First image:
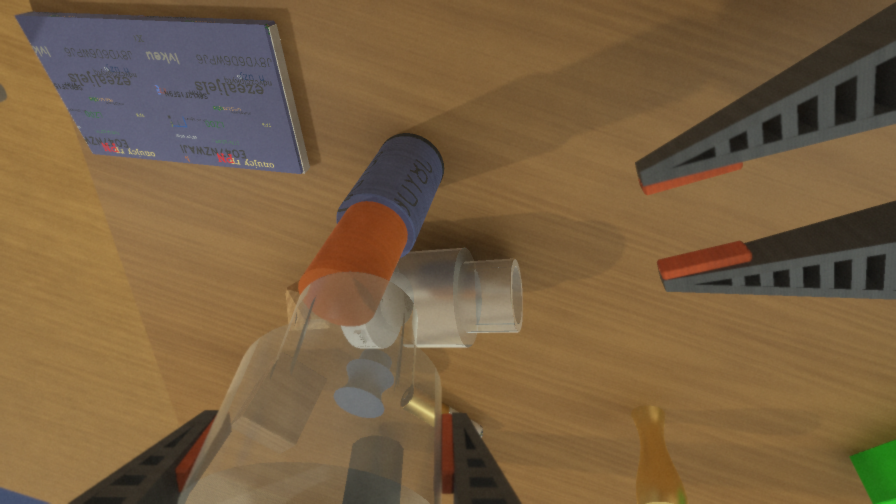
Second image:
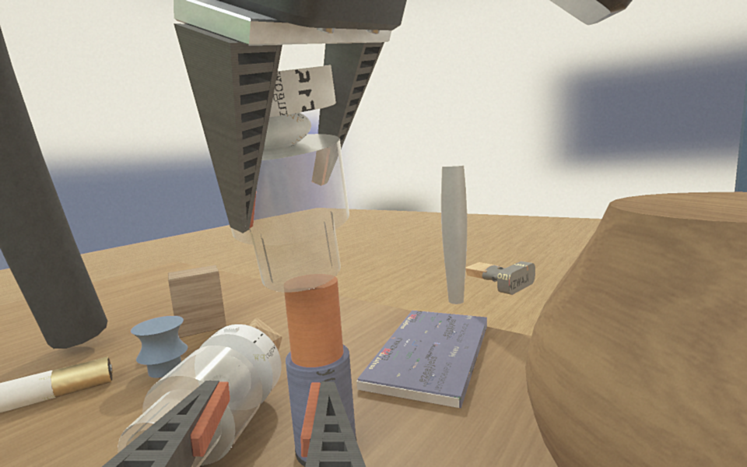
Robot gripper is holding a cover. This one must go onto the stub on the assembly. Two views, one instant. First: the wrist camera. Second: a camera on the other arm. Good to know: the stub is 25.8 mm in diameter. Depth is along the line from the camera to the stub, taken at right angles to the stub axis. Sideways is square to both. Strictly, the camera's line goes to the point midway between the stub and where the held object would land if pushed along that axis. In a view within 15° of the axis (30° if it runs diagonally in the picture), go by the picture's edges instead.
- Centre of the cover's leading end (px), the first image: [357, 317]
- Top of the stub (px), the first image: [336, 299]
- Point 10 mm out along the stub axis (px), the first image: [323, 322]
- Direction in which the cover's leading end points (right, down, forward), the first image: [-0.01, -0.60, 0.80]
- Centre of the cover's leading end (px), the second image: [301, 271]
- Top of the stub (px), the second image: [310, 281]
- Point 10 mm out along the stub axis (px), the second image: [308, 261]
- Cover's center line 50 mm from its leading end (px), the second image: [280, 162]
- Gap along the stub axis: 8.2 mm
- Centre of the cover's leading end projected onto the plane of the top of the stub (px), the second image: [303, 289]
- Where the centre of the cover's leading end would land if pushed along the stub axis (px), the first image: [367, 298]

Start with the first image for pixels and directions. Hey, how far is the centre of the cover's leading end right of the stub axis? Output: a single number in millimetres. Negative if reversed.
+8.3

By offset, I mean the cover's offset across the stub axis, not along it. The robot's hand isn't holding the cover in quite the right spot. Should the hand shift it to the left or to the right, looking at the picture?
It should shift it to the left.

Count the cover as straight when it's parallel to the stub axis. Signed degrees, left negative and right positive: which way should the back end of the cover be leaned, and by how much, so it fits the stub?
-10°

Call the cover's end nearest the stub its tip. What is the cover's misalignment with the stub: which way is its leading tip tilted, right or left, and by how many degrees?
Left, 10 degrees

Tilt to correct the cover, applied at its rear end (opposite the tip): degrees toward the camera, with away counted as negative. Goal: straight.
-8°

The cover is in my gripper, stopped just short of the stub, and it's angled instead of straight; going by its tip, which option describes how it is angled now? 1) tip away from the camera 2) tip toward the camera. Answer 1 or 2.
1

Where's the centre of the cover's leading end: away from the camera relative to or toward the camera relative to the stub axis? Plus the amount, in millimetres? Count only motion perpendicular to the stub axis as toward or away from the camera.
Toward, 7.0 mm

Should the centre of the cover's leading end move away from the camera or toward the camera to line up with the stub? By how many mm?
Away, 7.0 mm
